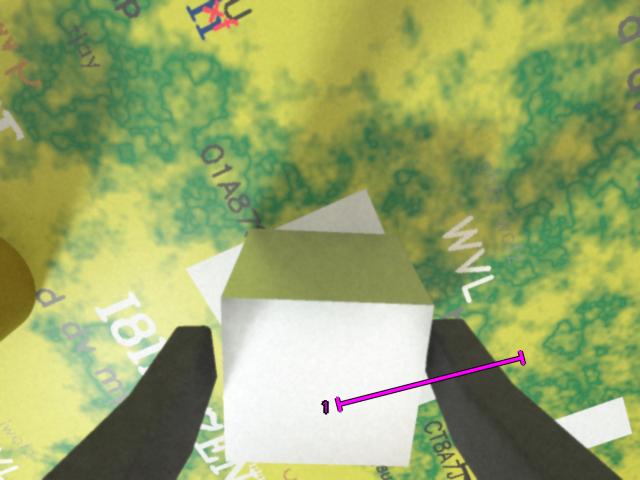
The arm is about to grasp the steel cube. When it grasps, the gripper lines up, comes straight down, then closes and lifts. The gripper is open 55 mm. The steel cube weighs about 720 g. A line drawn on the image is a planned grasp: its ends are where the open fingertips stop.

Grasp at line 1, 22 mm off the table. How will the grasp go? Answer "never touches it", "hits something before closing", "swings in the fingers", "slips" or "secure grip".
hits something before closing
